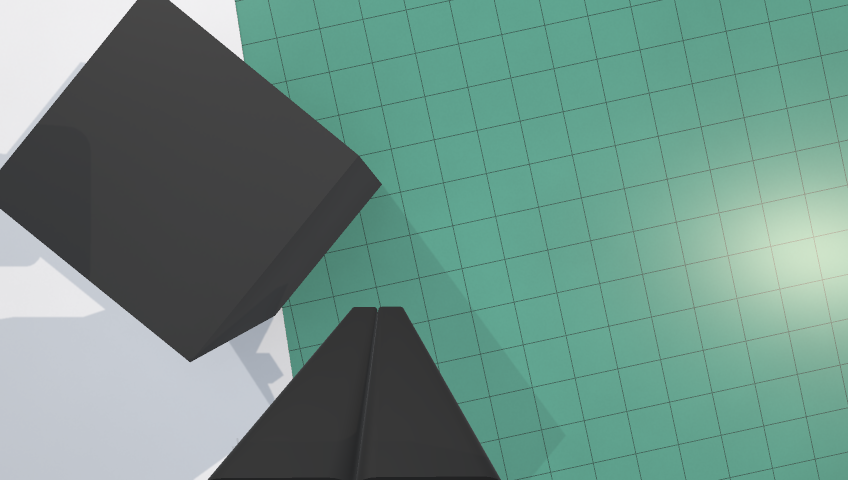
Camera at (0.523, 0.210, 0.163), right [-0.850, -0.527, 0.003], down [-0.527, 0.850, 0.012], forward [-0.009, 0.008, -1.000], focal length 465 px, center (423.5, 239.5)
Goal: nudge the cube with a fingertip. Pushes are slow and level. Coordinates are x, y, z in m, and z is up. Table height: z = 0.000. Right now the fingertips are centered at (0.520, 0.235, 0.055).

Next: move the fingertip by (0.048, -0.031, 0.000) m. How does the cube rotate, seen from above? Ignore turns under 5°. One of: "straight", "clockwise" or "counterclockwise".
counterclockwise
